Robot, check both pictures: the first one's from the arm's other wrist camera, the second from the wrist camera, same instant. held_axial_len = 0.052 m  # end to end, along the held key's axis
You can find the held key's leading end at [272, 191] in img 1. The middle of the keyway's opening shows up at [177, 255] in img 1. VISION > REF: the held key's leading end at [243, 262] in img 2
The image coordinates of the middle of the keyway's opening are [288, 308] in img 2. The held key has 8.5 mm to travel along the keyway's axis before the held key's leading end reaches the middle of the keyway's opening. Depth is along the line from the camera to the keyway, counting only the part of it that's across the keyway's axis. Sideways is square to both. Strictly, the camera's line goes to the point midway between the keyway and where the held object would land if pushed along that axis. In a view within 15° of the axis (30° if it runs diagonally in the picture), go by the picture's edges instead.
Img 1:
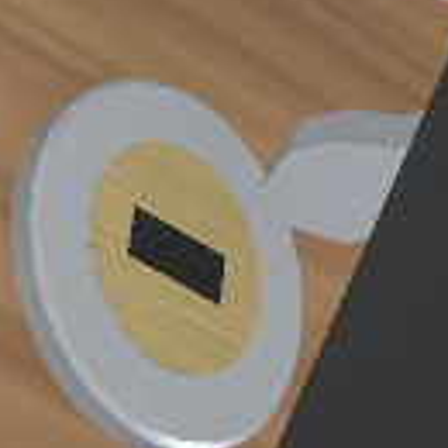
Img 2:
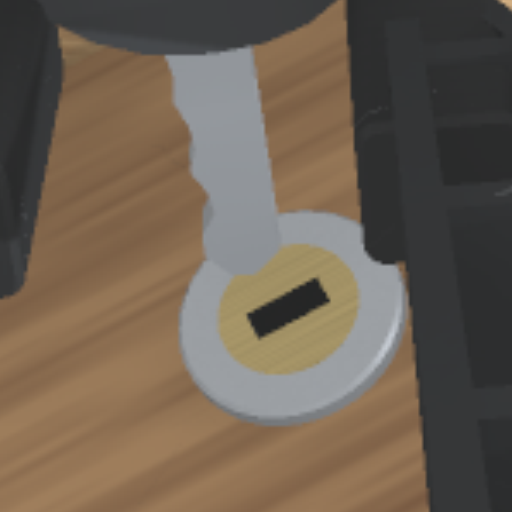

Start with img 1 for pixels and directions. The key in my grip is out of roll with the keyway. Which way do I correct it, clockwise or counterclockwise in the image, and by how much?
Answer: Counterclockwise, by 20.1°.
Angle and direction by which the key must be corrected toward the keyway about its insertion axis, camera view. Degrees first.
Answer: 20.1° counterclockwise
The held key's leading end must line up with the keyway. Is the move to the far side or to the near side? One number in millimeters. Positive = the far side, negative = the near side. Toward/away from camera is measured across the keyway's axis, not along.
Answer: 1
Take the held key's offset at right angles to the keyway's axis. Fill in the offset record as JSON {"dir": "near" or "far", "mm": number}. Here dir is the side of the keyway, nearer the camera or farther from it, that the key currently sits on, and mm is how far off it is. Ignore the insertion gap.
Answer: {"dir": "near", "mm": 1}
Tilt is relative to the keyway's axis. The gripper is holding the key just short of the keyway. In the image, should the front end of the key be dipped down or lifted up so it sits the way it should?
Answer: down
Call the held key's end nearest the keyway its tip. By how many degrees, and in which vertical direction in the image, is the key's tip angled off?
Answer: 7.2° up
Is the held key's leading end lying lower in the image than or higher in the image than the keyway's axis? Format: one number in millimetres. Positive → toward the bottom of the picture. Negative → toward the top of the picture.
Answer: -1
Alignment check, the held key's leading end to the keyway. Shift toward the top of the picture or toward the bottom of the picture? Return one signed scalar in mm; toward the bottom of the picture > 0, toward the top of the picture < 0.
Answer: 1
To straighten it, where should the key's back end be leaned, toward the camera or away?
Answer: It should be leaned toward the camera.
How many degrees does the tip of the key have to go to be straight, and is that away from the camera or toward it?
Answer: 9.0°, away from the camera
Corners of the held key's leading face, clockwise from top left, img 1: [269, 160], [288, 189], [275, 222], [256, 194]
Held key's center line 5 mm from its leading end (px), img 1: [355, 170]
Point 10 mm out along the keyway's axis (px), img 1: [310, 199]
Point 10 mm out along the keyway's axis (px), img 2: [254, 248]
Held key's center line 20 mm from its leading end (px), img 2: [216, 104]
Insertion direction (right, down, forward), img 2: [0.24, 0.60, 0.77]
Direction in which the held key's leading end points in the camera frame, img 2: [0.06, 0.68, 0.73]
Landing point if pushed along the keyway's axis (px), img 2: [272, 313]
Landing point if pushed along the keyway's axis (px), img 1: [159, 240]
